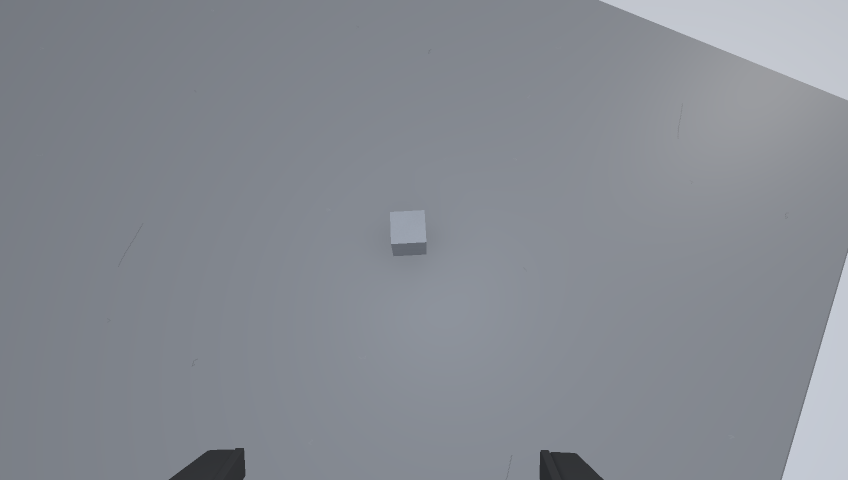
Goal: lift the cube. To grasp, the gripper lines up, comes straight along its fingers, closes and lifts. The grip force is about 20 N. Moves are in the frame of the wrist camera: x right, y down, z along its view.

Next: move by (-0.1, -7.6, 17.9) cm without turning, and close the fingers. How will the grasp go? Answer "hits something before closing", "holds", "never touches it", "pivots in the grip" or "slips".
holds
